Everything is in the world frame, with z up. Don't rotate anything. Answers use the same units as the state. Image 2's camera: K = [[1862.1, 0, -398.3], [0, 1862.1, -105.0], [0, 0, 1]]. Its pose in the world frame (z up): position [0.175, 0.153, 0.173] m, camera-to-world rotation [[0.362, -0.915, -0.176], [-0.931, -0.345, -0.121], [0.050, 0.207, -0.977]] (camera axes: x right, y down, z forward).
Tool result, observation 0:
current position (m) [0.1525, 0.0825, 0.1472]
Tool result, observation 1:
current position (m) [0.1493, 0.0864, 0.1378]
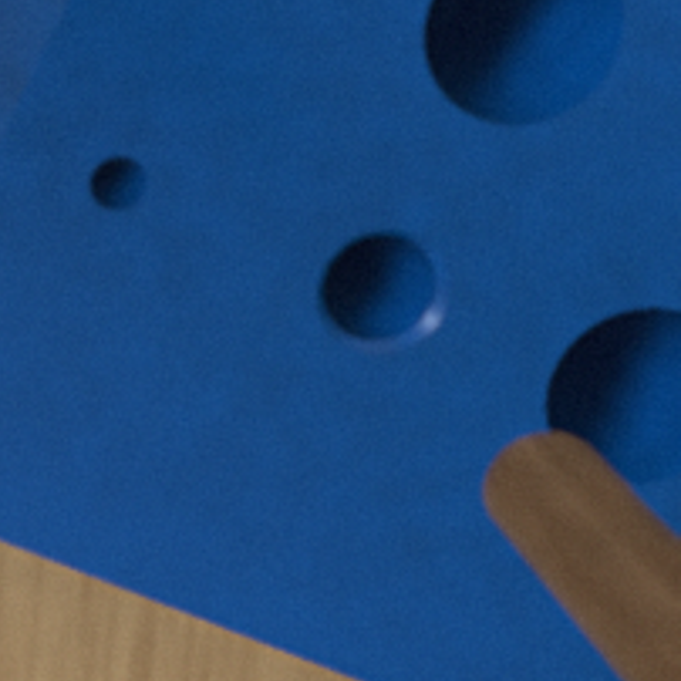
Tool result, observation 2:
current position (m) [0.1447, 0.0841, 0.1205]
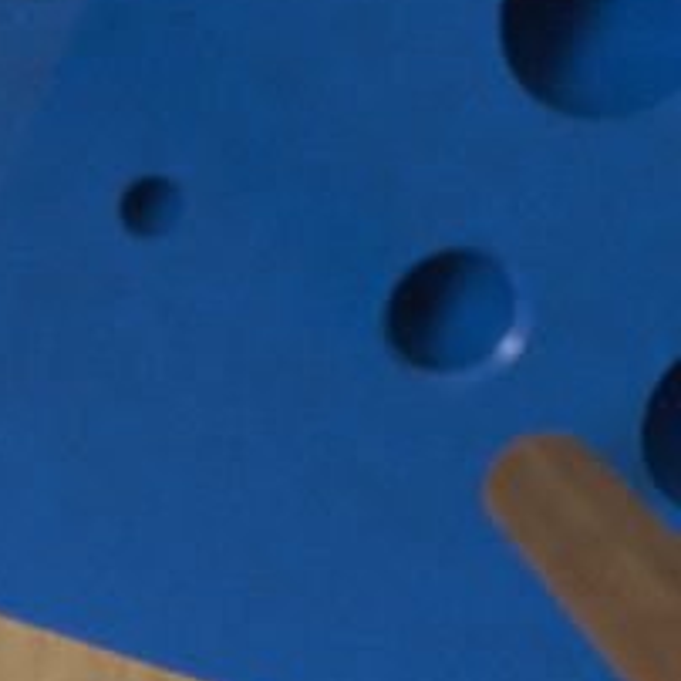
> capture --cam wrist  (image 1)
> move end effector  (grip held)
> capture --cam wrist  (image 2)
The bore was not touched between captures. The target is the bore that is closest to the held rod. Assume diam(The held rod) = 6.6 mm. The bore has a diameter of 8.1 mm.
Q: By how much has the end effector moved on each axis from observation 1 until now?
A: [-0.0046, -0.0023, -0.0173]
